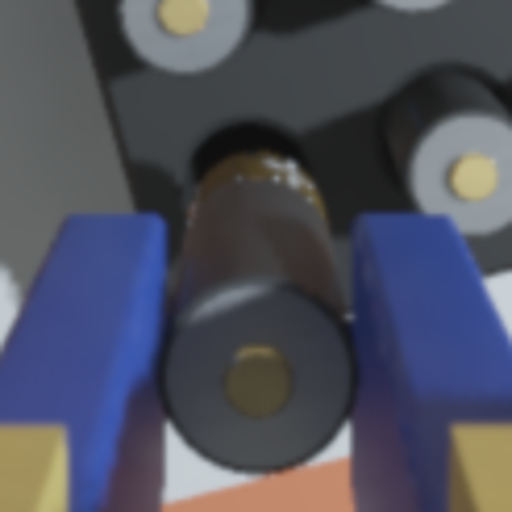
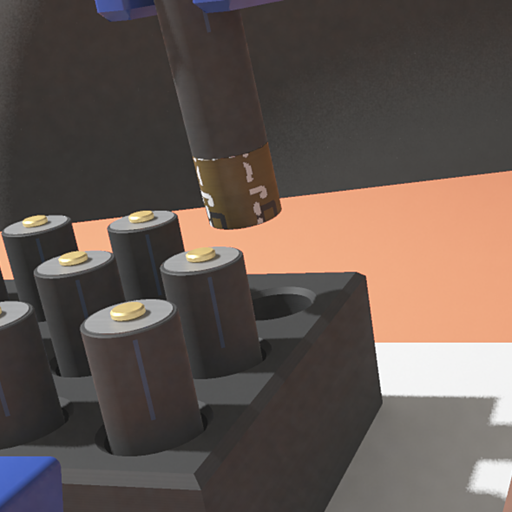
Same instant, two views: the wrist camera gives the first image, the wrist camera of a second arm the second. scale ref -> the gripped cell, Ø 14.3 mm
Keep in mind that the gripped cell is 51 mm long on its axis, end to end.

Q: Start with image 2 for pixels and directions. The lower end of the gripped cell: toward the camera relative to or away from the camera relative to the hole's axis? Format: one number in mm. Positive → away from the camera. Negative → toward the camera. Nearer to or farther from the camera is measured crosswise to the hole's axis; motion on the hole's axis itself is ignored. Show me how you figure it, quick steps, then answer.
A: Image 2: tip at (246, 217), hole at (271, 303)
Image 1: tip at (256, 218), hole at (248, 188)
Let g be the gap along the axis, d the offset away from image 2's camera, and s the offset to the right in image 2
s ≈ -2.1 mm
In image 2 it looks 17.2 mm out along the axis: 0.94 g + 0.34 d = 17.2
In image 1 it looks 1.0 mm across the axis (right is positive): 0.66 d - 0.75 s = 1.0
Solving: g = 18.6 mm, d = -0.9 mm
Answer: -0.9
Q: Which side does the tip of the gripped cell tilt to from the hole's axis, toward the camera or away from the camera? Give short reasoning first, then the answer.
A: Tip at (246, 217)
30 mm back along its center line: (210, 61)
If it were straight, that would be at (218, 59)
The difference has a component of 0.8 px toward the camera
At about 0.55 px/mm, that's 0.8 / 0.55 = 1.5 mm
Its tail end leans asin(1.5 / 30) = 3° that way, so its tip points away from the camera
Answer: away
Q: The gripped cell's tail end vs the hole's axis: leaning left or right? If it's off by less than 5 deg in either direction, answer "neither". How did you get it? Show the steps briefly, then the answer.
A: Tip at (246, 217)
30 mm back along its center line: (210, 61)
If it were straight, that would be at (218, 59)
The difference has a component of 8.0 px left
At about 5.56 px/mm, that's 8.0 / 5.56 = 1.4 mm
Its tail end leans asin(1.4 / 30) = 3° that way, so its tip points right
Answer: neither
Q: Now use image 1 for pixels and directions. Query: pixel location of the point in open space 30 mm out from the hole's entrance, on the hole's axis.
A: (245, 270)
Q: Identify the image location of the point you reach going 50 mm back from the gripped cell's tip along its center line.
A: (258, 378)
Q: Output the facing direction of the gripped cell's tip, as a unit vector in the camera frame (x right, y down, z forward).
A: [0.00, -0.06, 1.00]
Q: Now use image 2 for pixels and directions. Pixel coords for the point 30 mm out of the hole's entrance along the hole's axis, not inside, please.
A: (246, 157)
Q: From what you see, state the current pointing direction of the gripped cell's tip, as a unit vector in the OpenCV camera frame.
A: [0.15, 0.89, 0.42]
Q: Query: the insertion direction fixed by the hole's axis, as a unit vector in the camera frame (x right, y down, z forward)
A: [0.12, 0.92, 0.37]
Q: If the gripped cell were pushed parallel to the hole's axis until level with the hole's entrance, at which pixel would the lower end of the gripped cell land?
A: (261, 306)
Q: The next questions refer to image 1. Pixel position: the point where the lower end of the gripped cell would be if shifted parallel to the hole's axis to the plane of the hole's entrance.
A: (256, 173)
